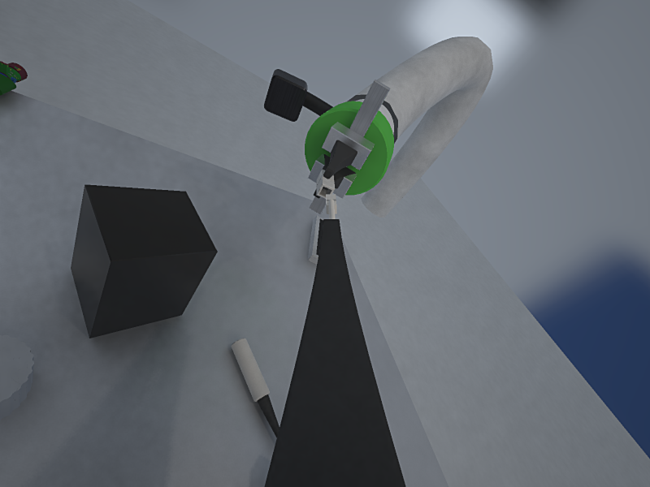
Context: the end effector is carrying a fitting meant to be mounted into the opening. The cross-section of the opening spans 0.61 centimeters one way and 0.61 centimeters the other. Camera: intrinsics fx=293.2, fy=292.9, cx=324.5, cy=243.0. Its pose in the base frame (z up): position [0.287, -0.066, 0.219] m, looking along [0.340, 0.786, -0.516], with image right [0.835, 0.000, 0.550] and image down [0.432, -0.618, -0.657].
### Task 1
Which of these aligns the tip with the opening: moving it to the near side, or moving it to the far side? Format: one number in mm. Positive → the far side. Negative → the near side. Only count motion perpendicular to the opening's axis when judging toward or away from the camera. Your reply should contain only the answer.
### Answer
1.1
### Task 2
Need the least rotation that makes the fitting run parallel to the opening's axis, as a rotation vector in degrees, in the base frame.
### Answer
[0, 0, 0]
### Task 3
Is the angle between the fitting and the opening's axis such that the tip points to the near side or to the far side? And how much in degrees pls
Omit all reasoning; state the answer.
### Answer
0°
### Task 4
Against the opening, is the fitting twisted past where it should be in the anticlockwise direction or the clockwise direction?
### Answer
anticlockwise
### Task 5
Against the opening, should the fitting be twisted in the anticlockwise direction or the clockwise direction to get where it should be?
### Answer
clockwise
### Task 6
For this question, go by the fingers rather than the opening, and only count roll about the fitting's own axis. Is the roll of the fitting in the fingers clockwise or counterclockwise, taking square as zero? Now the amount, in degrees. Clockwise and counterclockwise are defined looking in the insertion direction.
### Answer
Hard to tell from this view: probably between 6° clockwise and 23° counterclockwise. A closer look or another angle would help.
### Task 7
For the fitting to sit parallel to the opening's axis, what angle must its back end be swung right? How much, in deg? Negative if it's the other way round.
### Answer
0
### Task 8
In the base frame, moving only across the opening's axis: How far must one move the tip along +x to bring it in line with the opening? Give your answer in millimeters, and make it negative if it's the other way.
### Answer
-1.6
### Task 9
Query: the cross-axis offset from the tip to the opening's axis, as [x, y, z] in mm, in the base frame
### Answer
[-1.6, -0.1, -2.6]
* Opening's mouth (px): (325, 192)
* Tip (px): (330, 198)
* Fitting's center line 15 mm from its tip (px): (331, 211)
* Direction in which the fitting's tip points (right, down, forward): [-0.02, -0.59, 0.80]
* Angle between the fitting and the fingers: 4°
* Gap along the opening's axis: 10.5 mm
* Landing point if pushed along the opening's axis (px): (330, 190)
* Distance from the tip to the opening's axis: 3.1 mm
